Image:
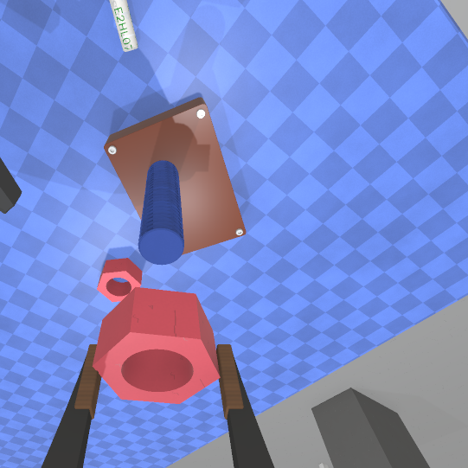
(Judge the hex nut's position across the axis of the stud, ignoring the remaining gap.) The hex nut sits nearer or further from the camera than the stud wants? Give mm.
Further, 5.5 mm.
